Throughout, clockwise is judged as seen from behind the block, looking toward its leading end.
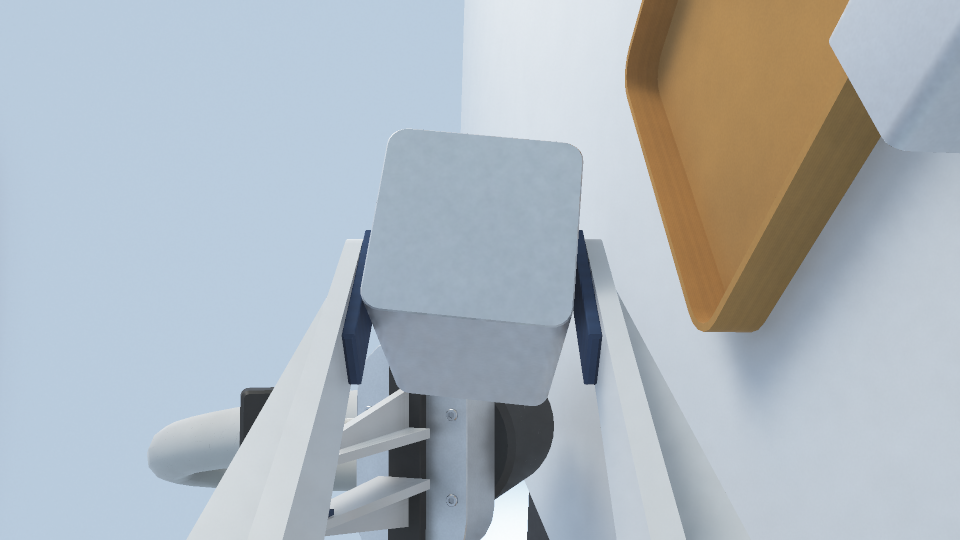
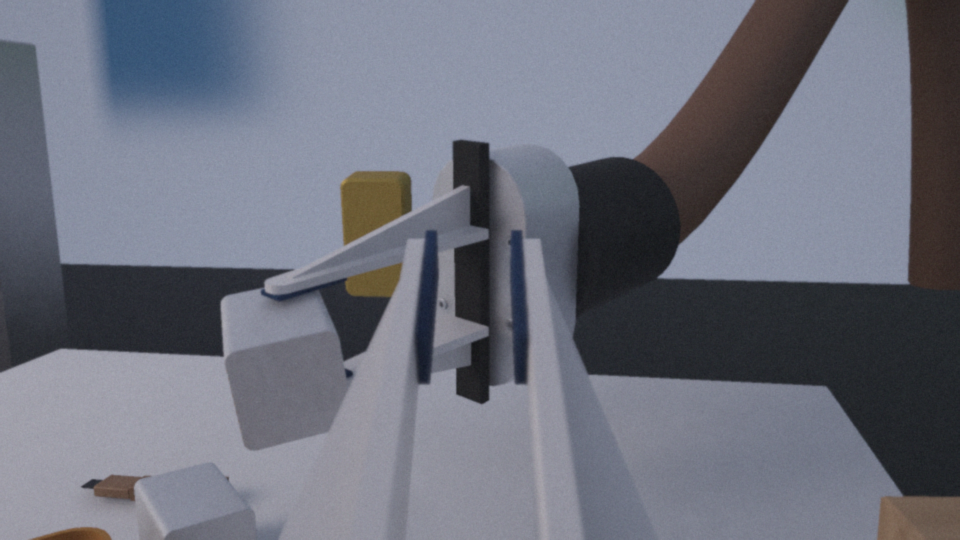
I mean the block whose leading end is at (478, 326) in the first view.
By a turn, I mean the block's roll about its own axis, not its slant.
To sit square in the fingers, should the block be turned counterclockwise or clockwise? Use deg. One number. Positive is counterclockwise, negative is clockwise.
6.1
